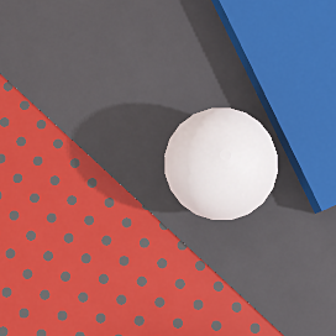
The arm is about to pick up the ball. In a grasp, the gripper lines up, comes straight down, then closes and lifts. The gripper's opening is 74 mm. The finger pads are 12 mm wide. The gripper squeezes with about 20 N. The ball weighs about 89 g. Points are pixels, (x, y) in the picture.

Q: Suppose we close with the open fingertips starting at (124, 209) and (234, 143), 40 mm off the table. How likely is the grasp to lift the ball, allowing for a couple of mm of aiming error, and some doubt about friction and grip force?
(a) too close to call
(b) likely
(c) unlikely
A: c
